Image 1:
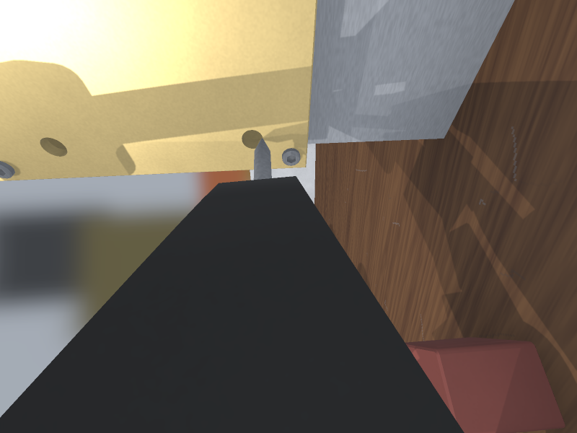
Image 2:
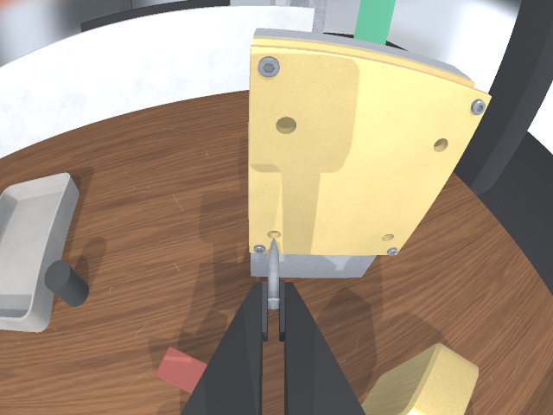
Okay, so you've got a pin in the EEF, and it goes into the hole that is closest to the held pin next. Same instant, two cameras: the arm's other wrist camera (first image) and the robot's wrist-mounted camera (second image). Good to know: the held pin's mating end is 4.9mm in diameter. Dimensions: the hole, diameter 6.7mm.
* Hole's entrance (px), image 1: (252, 139)
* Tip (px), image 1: (262, 139)
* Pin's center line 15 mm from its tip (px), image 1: (262, 169)
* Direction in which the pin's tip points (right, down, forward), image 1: [-0.07, -0.75, 0.66]
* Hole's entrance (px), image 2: (274, 234)
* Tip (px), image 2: (273, 238)
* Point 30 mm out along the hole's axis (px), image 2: (273, 291)
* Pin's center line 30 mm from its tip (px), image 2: (273, 294)
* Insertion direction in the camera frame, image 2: [0.00, -0.75, 0.66]
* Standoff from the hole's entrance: 0.01 cm
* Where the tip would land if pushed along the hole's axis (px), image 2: (273, 238)
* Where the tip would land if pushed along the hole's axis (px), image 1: (262, 139)
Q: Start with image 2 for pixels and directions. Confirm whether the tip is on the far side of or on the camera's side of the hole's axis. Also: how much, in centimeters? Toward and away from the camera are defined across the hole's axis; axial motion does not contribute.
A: Far side, 0.31 cm
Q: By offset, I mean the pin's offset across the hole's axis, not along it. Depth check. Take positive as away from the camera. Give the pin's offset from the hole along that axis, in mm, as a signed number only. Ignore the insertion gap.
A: +3.1
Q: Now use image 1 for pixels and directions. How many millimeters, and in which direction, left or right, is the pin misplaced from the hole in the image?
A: 3.0 mm, right
